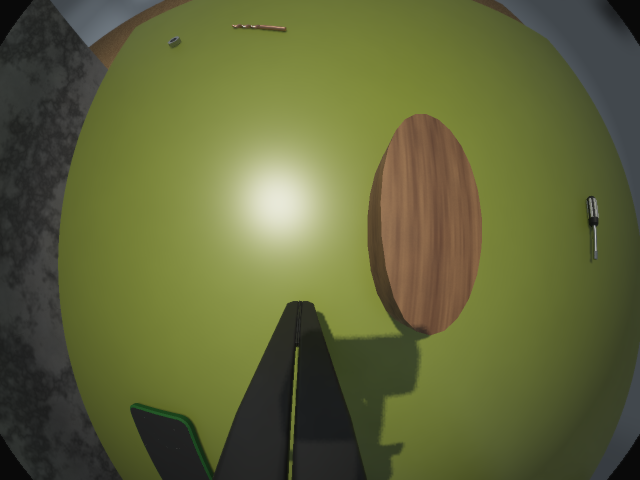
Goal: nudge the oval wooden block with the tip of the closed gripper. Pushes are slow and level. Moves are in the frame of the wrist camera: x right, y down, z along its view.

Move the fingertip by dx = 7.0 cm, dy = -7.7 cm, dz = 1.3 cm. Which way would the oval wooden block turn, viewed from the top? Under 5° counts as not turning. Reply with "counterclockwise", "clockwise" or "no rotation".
clockwise

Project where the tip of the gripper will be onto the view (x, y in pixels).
(416, 170)
